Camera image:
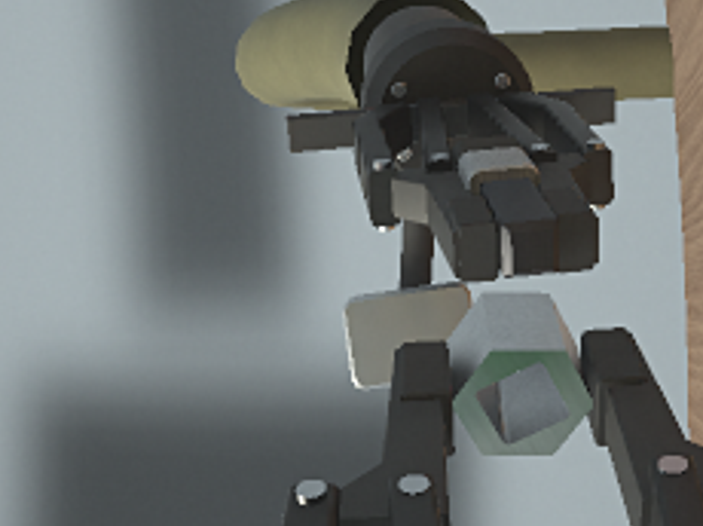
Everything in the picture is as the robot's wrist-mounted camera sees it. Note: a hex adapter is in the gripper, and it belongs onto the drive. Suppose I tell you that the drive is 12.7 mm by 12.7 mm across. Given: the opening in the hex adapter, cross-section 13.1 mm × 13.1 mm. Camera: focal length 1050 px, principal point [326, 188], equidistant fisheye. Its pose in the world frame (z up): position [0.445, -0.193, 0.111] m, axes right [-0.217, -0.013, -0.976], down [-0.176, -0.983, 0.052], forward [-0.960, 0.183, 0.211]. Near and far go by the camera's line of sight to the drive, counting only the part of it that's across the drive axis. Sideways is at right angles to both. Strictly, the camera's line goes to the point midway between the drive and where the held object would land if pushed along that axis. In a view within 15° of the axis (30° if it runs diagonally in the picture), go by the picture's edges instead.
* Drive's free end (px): [532, 251]
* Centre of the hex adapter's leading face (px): [511, 343]
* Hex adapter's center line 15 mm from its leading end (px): [519, 383]
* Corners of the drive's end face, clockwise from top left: [507, 230], [556, 225], [556, 271], [509, 276]
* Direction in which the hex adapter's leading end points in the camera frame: [0.06, -0.36, 0.93]
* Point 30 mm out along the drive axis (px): [564, 308]
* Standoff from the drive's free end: 25.4 mm
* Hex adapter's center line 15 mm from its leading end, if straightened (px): [526, 379]
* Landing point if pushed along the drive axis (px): [489, 291]
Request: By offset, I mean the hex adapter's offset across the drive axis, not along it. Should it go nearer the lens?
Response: Yes
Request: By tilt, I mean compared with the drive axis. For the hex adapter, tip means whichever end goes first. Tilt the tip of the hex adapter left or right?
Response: Left
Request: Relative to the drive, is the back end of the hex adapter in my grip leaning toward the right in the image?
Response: No
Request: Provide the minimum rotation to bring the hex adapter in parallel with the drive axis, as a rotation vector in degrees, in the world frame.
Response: [3, 4, 3]
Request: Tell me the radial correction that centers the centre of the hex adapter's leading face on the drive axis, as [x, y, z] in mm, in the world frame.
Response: [2.1, 8.0, -9.5]
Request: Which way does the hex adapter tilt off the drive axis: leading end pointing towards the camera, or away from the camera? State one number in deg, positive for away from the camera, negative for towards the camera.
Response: -1
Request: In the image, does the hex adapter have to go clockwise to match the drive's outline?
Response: Yes.
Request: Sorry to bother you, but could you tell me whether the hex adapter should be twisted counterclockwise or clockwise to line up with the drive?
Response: Clockwise
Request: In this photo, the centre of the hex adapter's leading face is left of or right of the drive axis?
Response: Left
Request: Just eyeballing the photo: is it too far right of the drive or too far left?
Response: It's too far left.
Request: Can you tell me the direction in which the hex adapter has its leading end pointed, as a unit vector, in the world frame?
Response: [-0.85, 0.52, 0.12]
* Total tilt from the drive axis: 6 degrees
